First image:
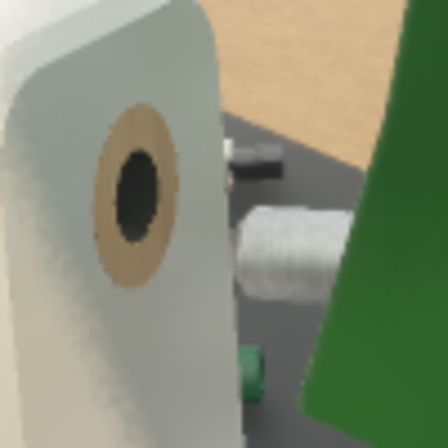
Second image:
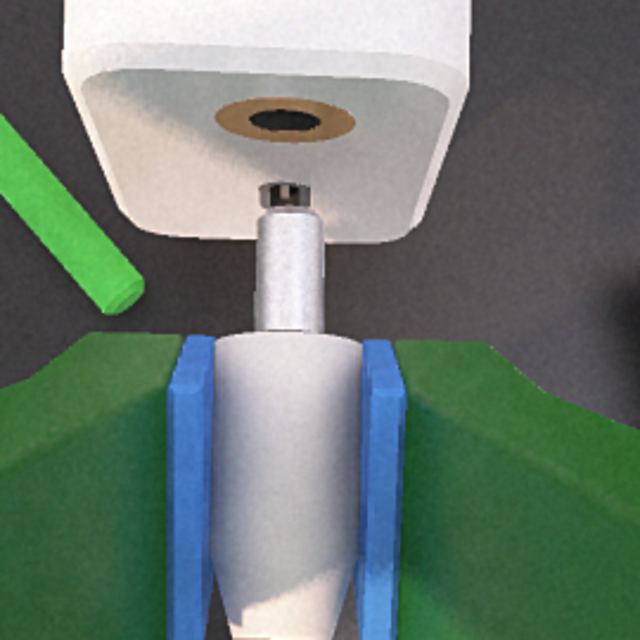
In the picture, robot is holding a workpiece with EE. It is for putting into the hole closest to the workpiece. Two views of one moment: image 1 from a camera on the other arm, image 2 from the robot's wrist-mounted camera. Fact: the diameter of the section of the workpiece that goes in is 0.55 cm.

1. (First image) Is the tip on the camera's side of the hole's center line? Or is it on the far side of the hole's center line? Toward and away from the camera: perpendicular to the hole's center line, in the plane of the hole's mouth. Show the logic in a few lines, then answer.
The first image: tip at (244,251), hole at (136,196)
The second image: tip at (291,212), hole at (285,120)
Let g be the gap along the axis, d the offset away from the first image's camera, and s the offset downward in the first image
s ≈ 2.8 mm
In the first image it looks 6.6 mm out along the axis: 0.89 g + 0.45 d = 6.6
In the second image it looks 0.7 mm across the axis (right is positive): 0.94 d - 0.33 s = 0.7
Solving: g = 6.5 mm, d = 1.7 mm
Answer: far side

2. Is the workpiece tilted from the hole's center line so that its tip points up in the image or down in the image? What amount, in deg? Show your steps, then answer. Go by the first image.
Tip at (244,251)
10 mm back along its center line: (401,262)
If it were straight, that would be at (400,264)
The difference has a component of 2.7 px up in the image
At about 17.14 px/mm, that's 2.7 / 17.14 = 0.2 mm
Its back end leans asin(0.2 / 10) = 1° that way, so its tip points down in the image
Answer: down, 1 deg

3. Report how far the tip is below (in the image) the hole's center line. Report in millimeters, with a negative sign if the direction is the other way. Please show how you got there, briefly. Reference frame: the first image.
Tip at (244,251), hole at (136,196)
Gap along the axis ≈ 6.5 mm
Pushed straight in, it lands at (145,243)
Its miss has a component of 46.2 px down in the image
Scale that way ≈ 16.58 px/mm
Offset = 46.2 / 16.58 = 2.8 mm
Answer: 2.8

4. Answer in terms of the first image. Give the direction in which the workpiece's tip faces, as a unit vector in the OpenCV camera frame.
[-0.95, -0.05, 0.32]

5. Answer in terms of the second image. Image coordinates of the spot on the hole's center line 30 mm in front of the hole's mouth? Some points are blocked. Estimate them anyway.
(273,498)

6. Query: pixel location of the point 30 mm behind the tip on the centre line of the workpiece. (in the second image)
(283,584)

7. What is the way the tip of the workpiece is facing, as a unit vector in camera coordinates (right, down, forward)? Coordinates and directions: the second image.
[0.02, -0.99, 0.12]

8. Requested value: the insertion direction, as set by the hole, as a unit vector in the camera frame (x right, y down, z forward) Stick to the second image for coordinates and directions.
[0.03, -0.99, 0.10]

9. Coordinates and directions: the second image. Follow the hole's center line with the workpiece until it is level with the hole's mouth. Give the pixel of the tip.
(293,133)
